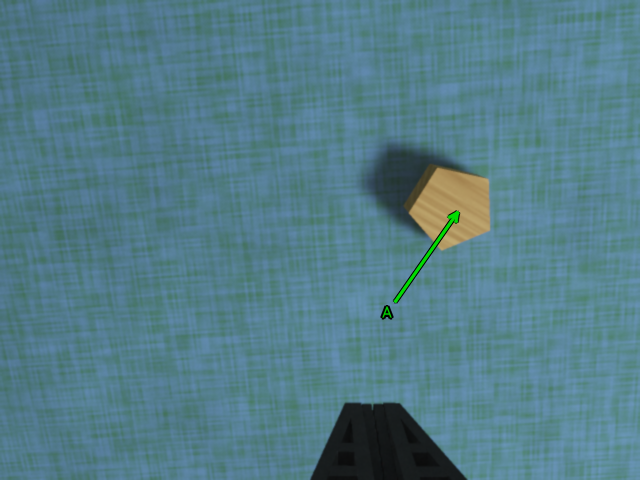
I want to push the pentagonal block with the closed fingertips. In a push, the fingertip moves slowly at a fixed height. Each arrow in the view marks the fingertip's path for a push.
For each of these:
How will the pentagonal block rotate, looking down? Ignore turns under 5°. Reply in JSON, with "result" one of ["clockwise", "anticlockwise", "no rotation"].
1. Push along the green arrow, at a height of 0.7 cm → {"result": "anticlockwise"}
